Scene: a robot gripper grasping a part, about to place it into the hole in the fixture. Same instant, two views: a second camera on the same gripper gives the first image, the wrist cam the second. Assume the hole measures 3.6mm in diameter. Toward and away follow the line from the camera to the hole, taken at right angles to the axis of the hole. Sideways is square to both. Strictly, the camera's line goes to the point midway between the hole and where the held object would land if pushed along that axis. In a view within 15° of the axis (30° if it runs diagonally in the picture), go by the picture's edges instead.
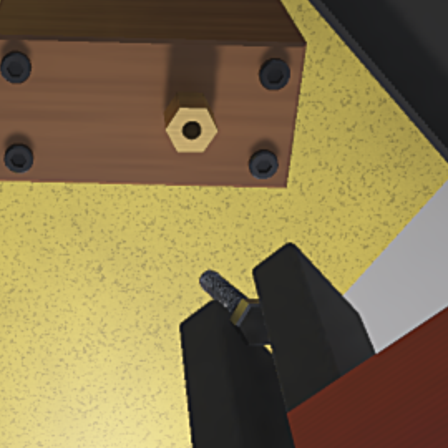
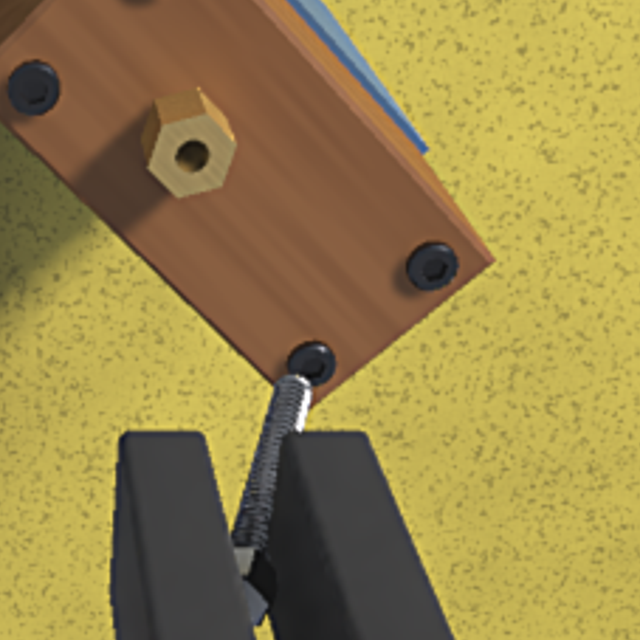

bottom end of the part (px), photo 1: [209, 280]
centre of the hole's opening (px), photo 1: [191, 130]
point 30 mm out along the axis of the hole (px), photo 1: [205, 201]
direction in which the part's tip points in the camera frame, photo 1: [-0.12, -0.25, 0.96]
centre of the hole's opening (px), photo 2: [192, 156]
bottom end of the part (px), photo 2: [293, 389]
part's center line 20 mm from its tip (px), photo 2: [245, 558]
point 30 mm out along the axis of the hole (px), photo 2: [232, 273]
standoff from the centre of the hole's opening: 51.9 mm
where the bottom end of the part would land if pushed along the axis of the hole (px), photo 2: [208, 156]
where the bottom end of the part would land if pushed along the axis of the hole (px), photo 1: [184, 136]
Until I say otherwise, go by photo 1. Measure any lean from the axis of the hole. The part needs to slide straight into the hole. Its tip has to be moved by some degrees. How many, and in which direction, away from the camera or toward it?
17 degrees, toward the camera.
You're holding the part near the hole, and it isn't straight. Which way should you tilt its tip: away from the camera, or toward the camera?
toward
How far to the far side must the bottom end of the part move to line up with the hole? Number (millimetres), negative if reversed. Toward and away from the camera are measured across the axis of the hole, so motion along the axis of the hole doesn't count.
-0.8
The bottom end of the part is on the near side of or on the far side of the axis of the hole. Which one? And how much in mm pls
far side, 0.8 mm
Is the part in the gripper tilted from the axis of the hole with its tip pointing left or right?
left
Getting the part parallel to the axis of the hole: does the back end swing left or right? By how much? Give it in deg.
left, 11°
